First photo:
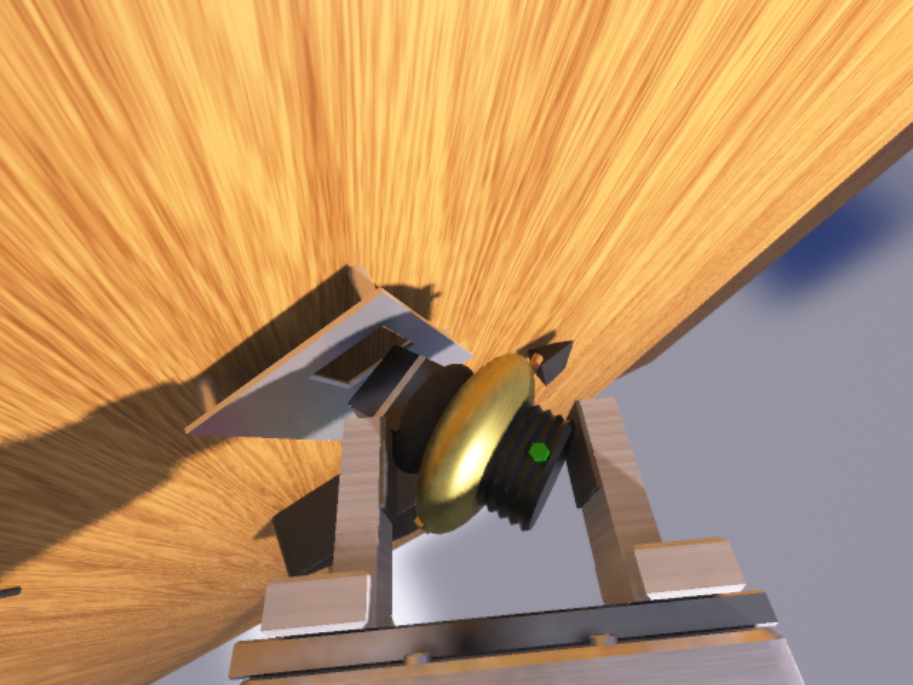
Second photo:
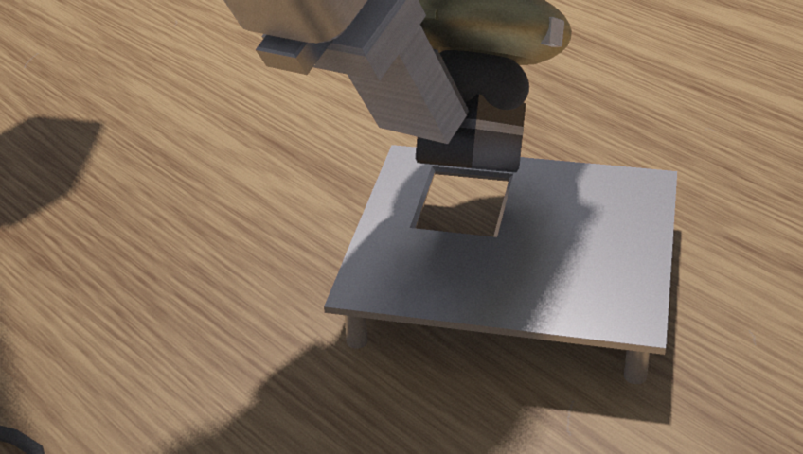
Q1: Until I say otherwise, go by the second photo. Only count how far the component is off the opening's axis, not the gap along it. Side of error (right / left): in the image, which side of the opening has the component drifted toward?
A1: Right
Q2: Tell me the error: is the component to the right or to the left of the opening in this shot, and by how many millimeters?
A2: To the right, 1.1 millimeters
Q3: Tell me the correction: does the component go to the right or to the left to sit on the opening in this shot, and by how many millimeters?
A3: To the left, 1.1 millimeters
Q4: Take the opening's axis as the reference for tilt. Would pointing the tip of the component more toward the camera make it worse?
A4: Yes
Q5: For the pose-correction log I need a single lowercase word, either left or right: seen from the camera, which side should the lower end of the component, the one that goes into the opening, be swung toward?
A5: right
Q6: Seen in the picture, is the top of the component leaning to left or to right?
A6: right
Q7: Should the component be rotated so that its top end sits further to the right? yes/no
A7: no
